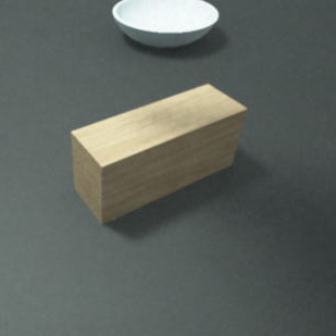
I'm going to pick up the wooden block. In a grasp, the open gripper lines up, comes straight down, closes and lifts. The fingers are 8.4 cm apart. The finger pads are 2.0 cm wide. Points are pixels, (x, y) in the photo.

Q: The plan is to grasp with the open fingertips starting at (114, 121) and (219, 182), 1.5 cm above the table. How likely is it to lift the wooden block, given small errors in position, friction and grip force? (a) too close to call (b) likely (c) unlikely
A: b
